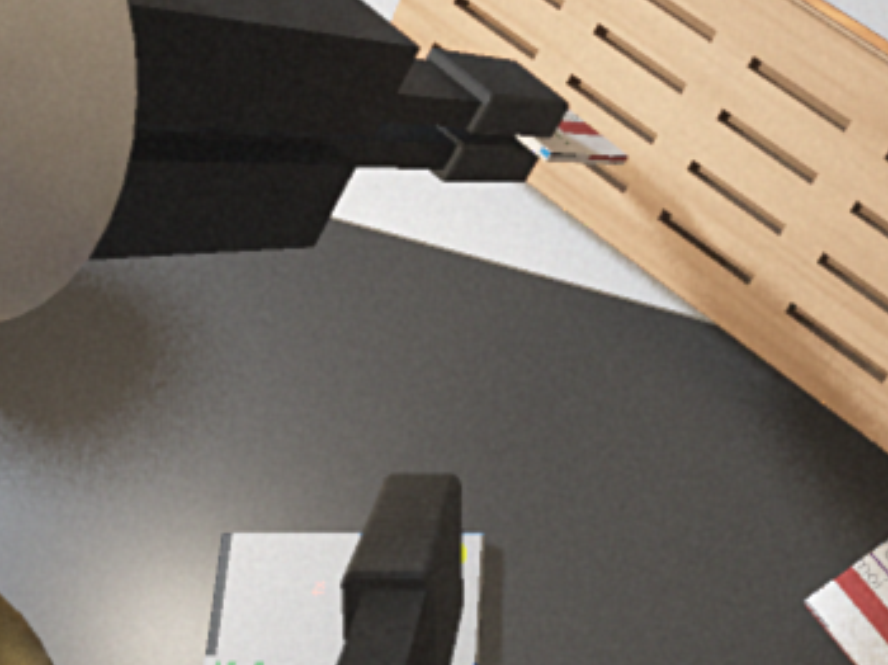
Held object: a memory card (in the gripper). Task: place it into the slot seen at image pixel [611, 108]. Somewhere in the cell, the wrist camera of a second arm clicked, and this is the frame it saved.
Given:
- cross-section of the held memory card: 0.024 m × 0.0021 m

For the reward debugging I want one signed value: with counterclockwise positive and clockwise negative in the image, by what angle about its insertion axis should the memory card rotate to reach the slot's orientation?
2°
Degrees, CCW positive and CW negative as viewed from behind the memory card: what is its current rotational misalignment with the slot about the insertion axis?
-2°
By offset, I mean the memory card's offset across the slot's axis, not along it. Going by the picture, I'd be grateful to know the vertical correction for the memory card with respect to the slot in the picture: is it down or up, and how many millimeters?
Up, 4.3 mm
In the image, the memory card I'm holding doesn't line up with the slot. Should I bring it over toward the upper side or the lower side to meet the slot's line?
upper
